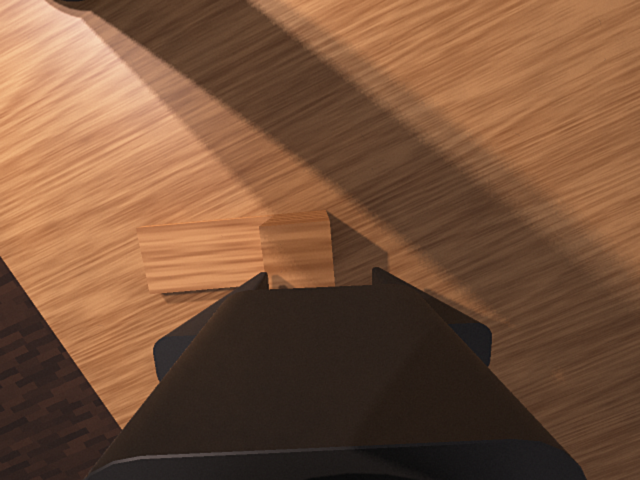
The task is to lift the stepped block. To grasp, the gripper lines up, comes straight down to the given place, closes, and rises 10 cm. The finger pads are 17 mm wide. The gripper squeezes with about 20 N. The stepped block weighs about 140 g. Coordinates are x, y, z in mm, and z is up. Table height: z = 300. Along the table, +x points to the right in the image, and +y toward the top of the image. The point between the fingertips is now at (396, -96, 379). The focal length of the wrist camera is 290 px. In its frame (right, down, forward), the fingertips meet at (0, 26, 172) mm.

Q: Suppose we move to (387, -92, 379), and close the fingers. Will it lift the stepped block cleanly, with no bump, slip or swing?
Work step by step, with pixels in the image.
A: Open fingertips: (252, 279) and (356, 274)
Their height above the table: 79 mm
Way in: clear.
Between the pads: nothing. They close 7 mm short of it.
Answer: No.

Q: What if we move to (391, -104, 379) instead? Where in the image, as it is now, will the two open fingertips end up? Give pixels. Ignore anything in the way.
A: (259, 297) and (361, 293)

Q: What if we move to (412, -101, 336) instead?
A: (299, 270) and (381, 267)
